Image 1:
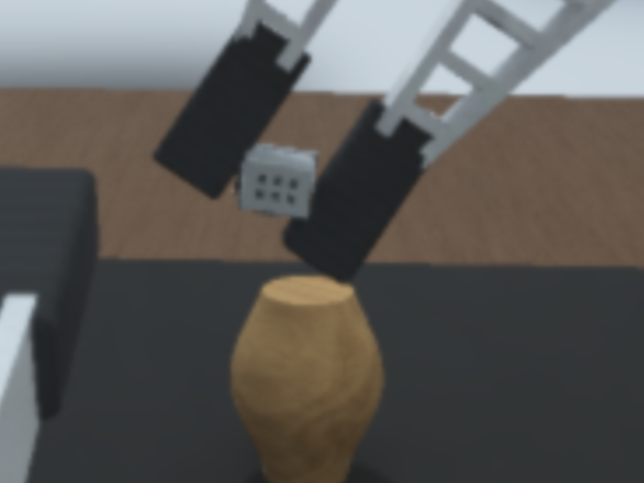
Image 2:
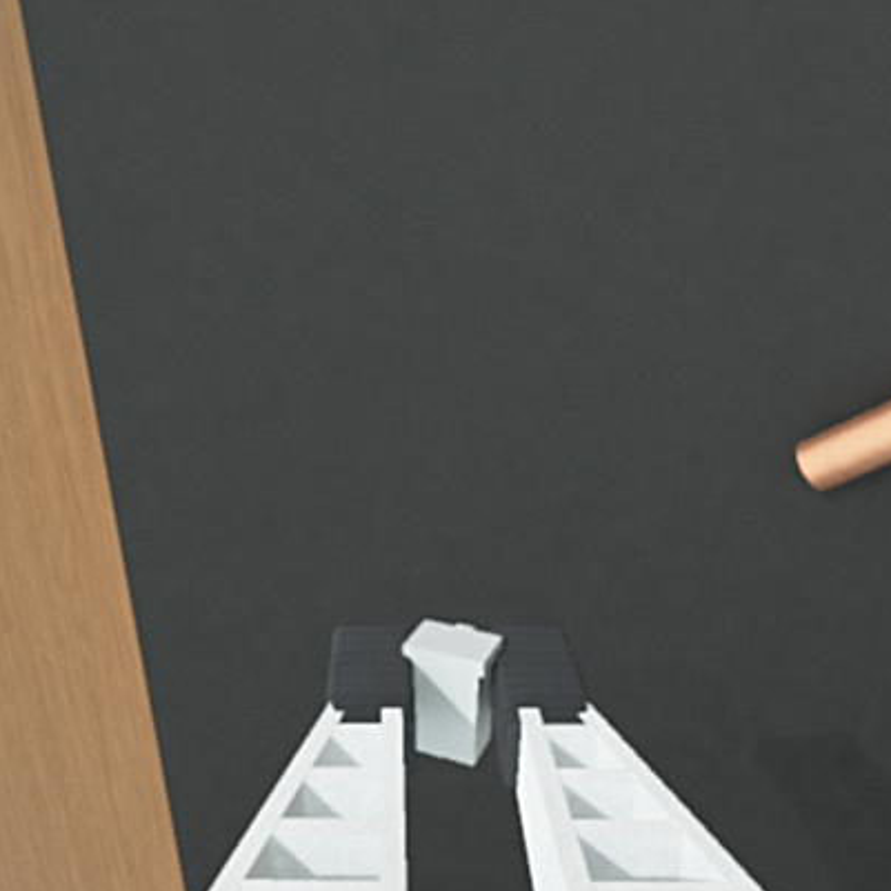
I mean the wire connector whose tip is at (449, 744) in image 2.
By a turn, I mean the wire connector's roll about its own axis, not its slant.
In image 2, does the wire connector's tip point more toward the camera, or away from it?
away
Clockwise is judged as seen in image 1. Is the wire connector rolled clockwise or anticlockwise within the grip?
anticlockwise
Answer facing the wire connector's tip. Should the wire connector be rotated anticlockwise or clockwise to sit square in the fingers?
clockwise
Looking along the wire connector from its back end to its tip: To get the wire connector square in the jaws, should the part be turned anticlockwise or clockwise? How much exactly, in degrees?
anticlockwise, 24°
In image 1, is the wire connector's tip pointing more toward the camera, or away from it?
toward
